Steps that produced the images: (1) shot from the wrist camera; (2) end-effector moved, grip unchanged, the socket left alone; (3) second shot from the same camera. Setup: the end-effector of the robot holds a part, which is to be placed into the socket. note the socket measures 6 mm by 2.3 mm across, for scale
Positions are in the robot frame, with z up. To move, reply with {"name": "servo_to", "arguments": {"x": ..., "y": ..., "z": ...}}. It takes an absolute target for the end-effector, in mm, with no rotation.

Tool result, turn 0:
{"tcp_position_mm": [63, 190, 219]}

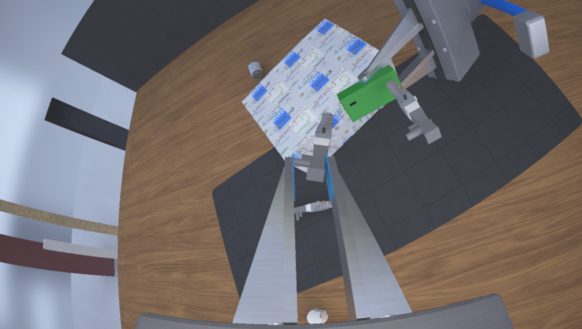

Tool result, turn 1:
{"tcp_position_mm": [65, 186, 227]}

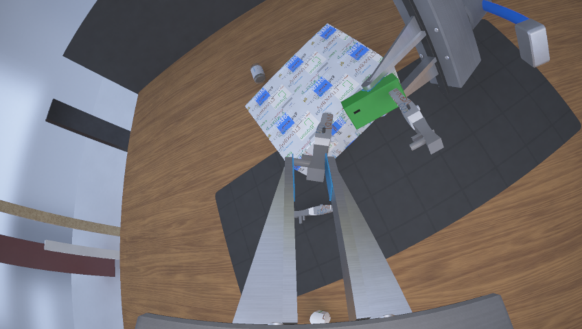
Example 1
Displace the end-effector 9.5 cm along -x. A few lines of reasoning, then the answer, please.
Now at [65, 186, 227]
Move by [-95, 0, 0]
x: 65 - 95 = -30
y: 186 + 0 = 186
z: 227 + 0 = 227
Answer: {"name": "servo_to", "arguments": {"x": -30, "y": 186, "z": 227}}
